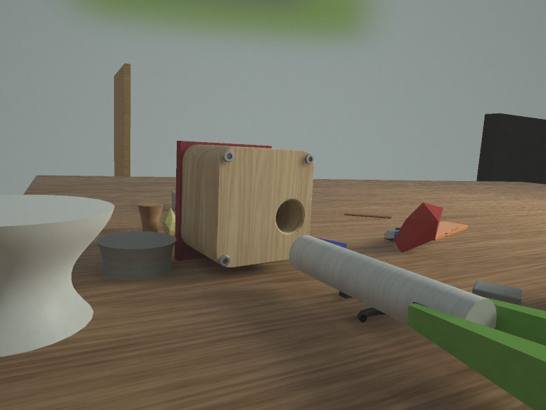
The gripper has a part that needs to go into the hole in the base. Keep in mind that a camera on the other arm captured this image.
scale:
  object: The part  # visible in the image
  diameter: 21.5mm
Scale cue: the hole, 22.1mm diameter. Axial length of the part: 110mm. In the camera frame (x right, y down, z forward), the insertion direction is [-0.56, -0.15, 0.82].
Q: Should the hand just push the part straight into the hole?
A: Not yet. Tilt the part's tail end 2° further from the camera, pivoting on its tip. Move the part 18.5 mm toward the top of the picture and 4.6 mm further from the camera. Then push it straight in.
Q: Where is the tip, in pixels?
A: [304, 252]
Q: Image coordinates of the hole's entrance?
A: [290, 216]
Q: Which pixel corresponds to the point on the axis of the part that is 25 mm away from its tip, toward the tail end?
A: [330, 264]
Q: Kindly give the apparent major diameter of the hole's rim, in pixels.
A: 33 px
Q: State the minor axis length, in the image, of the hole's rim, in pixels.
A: 26 px
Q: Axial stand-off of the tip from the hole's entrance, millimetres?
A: 29.4 mm
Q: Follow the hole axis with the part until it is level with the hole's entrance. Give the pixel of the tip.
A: [276, 241]
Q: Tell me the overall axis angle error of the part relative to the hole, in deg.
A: 3°
